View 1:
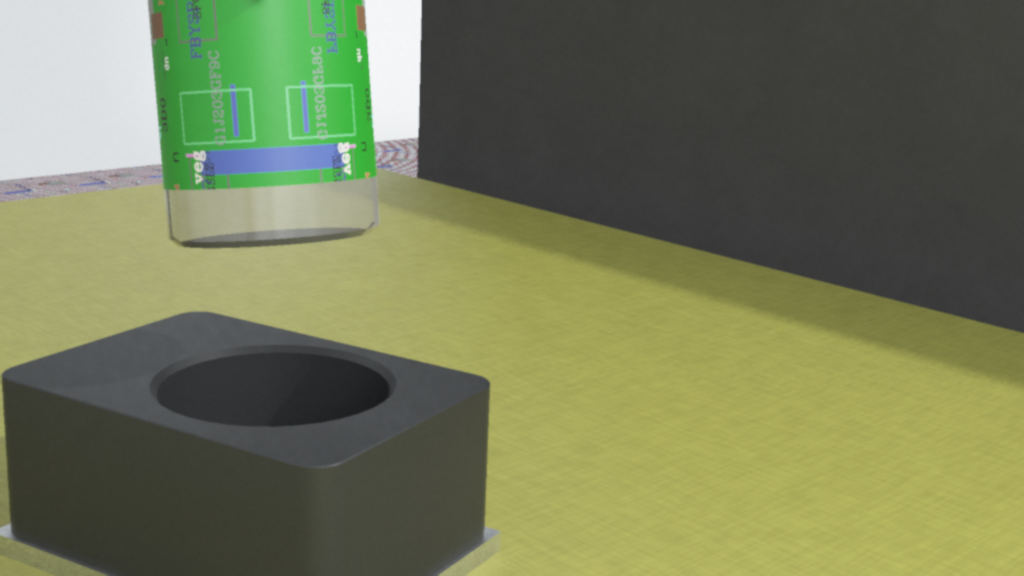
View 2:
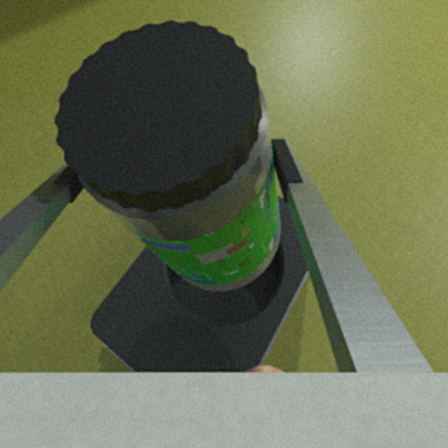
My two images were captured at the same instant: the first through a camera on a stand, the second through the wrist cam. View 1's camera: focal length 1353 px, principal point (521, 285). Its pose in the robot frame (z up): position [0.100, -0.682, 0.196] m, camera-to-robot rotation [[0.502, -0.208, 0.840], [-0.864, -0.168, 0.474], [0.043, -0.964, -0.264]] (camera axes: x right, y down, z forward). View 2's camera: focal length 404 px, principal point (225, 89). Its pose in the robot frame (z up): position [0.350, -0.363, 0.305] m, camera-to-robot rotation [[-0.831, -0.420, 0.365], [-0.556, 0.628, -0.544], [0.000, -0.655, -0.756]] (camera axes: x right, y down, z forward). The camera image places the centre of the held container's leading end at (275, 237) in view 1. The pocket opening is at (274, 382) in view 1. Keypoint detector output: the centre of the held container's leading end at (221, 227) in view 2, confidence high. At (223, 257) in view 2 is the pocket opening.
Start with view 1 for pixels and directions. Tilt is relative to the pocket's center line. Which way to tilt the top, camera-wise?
Toward the camera.

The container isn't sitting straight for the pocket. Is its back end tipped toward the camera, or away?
Away

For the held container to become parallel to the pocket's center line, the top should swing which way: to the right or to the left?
Right
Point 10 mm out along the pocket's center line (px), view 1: (274, 350)
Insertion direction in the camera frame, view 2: [0.00, 0.65, 0.76]
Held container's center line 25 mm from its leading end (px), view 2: (213, 210)
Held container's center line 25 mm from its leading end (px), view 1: (269, 151)
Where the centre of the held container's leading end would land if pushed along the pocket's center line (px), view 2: (222, 256)
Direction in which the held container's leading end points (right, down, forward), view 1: [0.05, 0.99, 0.13]
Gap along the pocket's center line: 44 mm
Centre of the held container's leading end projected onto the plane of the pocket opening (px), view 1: (276, 381)
